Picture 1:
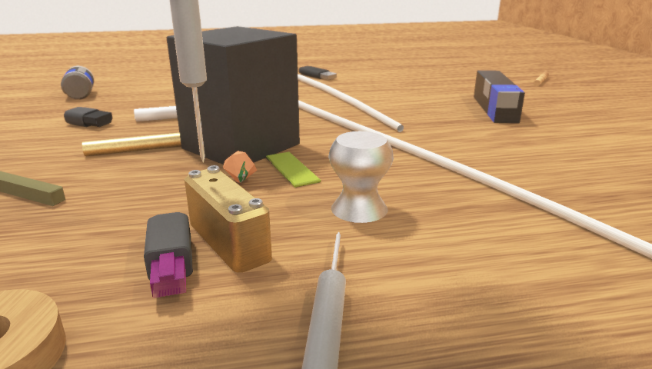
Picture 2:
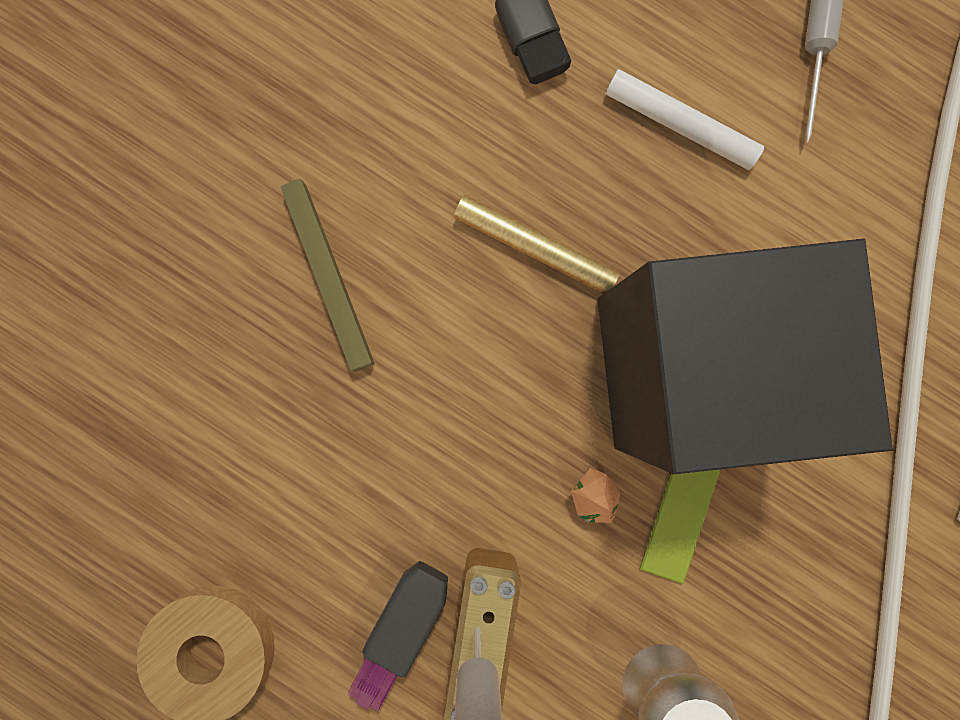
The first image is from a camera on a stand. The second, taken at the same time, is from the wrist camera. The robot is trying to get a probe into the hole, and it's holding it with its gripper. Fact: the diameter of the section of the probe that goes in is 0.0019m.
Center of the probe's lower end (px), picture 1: [203, 162]
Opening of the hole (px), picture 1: [213, 180]
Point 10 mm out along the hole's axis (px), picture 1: [210, 158]
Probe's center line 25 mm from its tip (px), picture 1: [196, 104]
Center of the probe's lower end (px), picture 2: [477, 627]
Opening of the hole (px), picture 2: [488, 617]
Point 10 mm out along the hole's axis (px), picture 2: [489, 629]
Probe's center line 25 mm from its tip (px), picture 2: [477, 661]
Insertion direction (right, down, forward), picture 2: [0.00, 0.04, 1.00]
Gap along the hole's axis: 9 mm
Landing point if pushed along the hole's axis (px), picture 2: [477, 616]
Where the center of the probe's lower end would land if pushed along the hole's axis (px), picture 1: [205, 182]
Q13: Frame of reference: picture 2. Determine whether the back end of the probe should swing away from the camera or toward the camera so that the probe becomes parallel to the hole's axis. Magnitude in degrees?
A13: 0 degrees
